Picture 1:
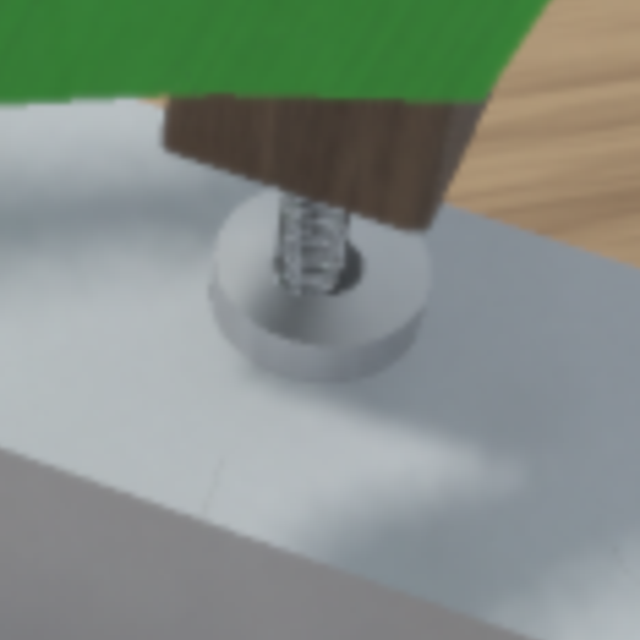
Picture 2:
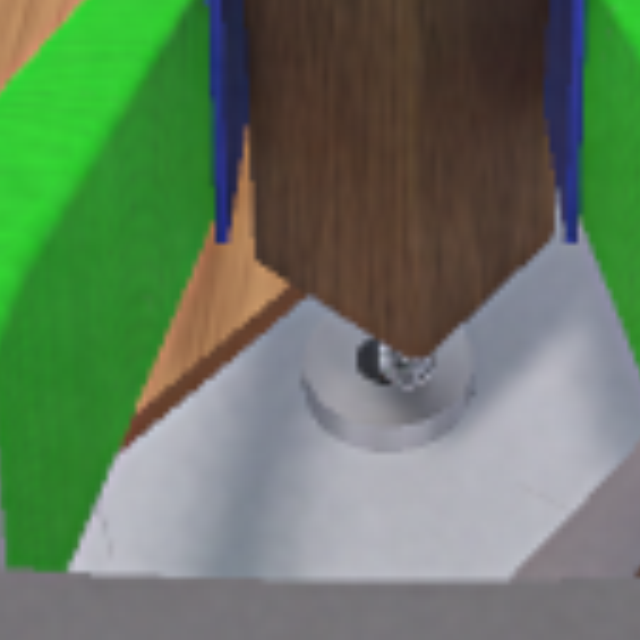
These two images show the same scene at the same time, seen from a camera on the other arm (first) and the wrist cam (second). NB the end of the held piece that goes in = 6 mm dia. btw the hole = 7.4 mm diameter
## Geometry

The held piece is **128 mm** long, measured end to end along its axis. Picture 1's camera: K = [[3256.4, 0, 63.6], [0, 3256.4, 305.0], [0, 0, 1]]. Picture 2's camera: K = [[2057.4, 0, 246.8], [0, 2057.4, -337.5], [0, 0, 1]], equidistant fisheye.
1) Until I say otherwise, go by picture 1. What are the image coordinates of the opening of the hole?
(322, 263)
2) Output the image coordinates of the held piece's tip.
(304, 272)
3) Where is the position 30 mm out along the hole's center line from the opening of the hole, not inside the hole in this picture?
(367, 18)
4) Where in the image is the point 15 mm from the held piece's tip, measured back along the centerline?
(326, 149)
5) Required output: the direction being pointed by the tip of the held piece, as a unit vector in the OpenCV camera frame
[-0.06, 0.66, 0.74]
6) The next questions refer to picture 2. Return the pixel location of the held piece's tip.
(407, 367)
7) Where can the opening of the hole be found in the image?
(388, 359)
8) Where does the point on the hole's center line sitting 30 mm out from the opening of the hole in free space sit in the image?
(389, 179)
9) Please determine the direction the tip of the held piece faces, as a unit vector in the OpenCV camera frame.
[0.07, 0.85, 0.53]
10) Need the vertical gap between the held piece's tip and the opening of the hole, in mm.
2.0 mm
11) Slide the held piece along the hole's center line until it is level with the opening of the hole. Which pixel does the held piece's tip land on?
(407, 378)
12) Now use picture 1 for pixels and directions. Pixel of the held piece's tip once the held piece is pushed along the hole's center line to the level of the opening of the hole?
(302, 287)
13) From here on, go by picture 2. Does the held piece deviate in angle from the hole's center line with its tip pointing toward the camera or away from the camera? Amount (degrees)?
Toward, 1 degree
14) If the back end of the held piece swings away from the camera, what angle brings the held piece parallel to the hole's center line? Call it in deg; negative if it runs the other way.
-1
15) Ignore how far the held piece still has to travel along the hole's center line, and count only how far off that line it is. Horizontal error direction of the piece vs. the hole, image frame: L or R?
R
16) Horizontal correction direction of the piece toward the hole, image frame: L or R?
L
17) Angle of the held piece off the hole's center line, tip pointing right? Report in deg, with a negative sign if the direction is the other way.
1
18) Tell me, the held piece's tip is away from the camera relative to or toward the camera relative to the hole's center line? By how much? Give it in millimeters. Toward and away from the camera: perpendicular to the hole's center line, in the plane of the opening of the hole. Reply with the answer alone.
Toward, 2.7 mm
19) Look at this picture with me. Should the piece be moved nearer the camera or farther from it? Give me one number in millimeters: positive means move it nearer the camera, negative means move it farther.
-2.7 mm
